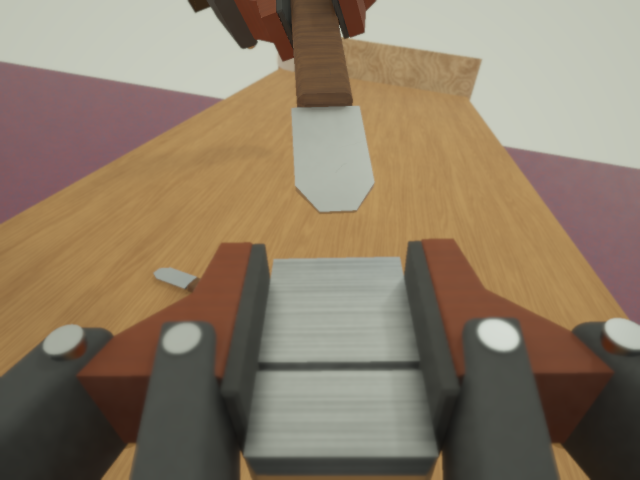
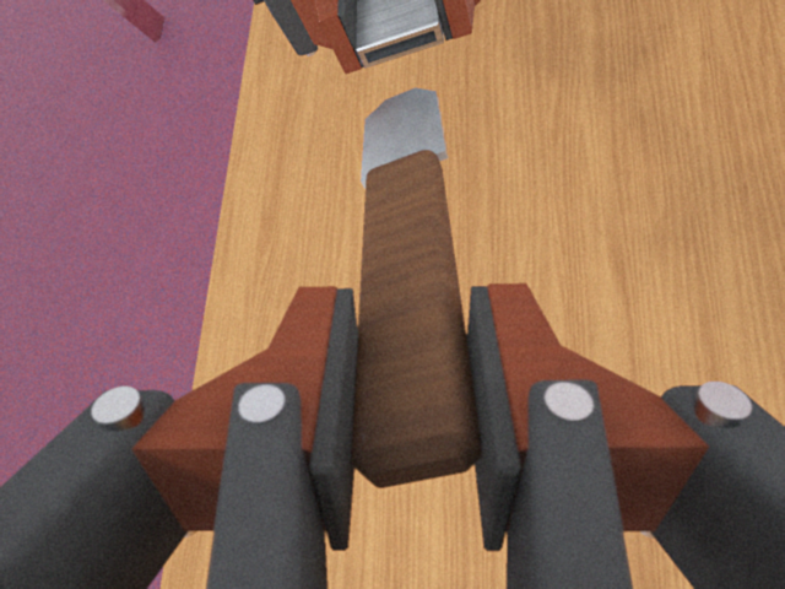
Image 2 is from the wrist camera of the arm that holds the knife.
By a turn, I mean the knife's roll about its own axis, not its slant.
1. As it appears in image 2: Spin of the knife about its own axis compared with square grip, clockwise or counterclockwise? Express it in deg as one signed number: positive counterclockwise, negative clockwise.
+20
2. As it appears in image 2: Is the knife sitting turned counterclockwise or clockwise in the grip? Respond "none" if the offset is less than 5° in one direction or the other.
counterclockwise
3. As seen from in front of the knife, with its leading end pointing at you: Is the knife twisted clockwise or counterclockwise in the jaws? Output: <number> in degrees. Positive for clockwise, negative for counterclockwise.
+20
